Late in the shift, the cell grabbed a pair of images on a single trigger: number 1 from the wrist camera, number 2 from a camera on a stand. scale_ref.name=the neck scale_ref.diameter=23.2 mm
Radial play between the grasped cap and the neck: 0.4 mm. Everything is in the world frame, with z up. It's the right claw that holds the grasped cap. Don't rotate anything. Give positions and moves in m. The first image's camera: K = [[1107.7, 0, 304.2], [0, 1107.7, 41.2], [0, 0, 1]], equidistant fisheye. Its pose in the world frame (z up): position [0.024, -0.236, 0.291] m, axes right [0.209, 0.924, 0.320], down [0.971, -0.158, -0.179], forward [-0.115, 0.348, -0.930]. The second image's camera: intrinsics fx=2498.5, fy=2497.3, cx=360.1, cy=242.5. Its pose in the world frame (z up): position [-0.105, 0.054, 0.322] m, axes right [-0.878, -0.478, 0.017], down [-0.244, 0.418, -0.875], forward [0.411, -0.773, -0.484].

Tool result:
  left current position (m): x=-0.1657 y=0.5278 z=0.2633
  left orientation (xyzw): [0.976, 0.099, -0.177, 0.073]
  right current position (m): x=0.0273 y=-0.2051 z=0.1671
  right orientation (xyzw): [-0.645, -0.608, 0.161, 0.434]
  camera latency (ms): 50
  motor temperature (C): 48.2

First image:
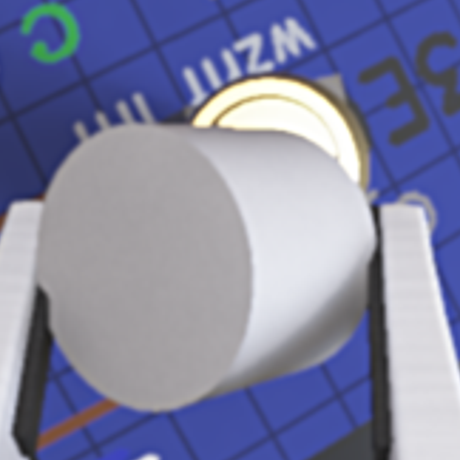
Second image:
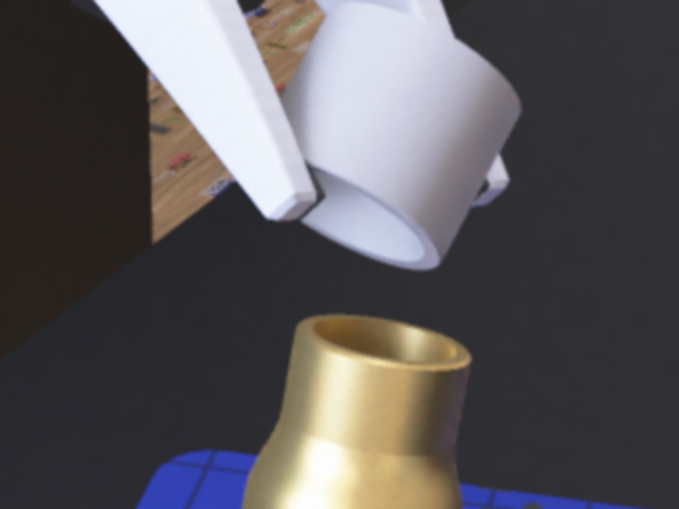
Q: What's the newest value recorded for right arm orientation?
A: [-0.645, -0.608, 0.161, 0.434]
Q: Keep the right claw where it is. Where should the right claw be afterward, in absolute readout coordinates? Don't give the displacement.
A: x=0.0273 y=-0.2051 z=0.1671
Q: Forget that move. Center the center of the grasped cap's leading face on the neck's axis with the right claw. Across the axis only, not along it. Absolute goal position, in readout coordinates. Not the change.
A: x=0.0175 y=-0.2037 z=0.1676
